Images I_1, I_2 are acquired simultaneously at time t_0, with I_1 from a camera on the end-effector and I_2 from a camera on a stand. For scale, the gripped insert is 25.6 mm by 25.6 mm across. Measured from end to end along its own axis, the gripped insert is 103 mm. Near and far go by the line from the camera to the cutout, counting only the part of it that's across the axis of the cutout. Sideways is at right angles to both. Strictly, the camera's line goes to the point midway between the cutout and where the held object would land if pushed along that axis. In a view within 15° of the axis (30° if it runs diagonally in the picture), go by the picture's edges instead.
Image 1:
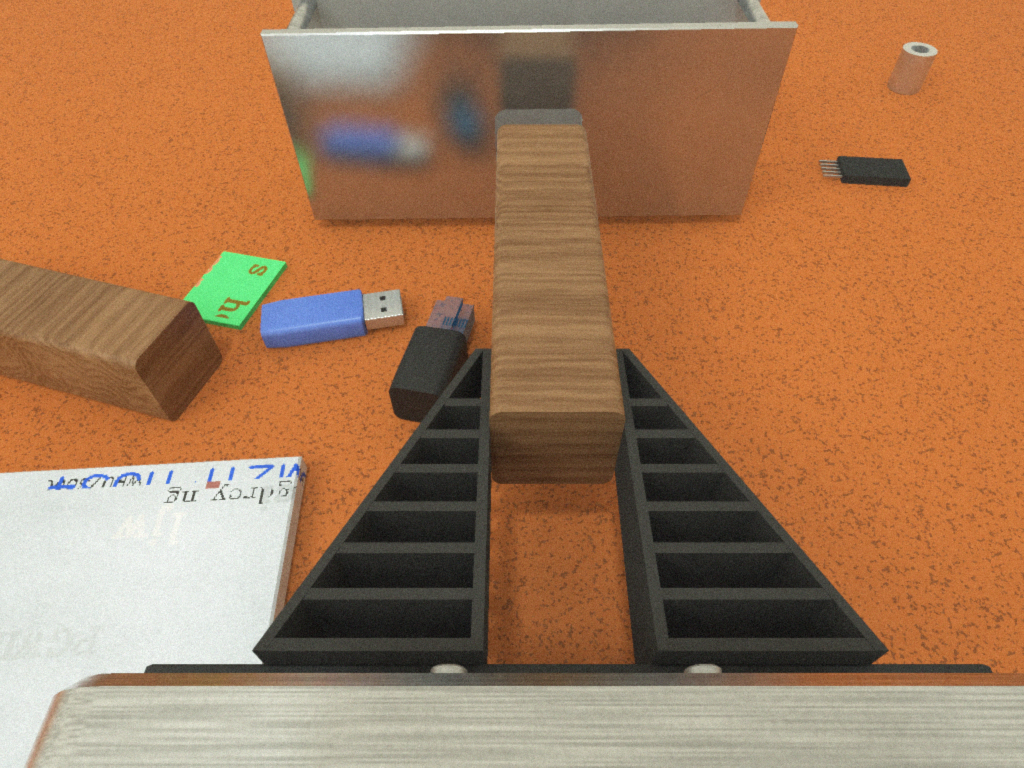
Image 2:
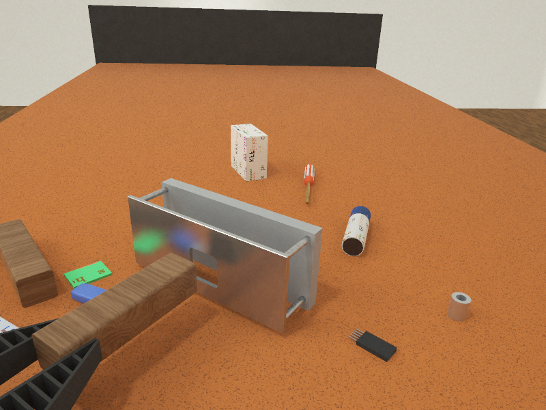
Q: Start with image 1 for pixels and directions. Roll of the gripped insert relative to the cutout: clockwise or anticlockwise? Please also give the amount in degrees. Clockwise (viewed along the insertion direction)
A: 1° clockwise
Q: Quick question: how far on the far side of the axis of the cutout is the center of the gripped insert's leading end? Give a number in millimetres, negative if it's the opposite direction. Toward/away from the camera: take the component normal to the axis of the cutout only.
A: -7
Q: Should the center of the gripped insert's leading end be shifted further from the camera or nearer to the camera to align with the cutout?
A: further
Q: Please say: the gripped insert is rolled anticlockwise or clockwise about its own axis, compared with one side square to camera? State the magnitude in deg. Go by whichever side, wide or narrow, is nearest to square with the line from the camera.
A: 4° clockwise
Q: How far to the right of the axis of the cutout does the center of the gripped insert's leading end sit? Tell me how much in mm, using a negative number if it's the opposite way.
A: 1
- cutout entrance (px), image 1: [538, 149]
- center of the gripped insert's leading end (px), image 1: [540, 164]
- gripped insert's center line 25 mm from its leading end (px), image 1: [543, 215]
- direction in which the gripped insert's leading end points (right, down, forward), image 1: [0.00, -0.77, 0.64]
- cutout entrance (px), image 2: [203, 267]
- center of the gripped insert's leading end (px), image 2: [183, 272]
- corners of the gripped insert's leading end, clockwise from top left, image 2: [169, 251], [196, 263], [197, 293], [171, 280]
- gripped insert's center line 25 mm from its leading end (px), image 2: [157, 289]
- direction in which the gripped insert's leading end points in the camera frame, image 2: [0.55, -0.35, 0.76]
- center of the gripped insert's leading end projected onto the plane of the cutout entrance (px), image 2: [203, 259]
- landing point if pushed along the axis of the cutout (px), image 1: [538, 128]
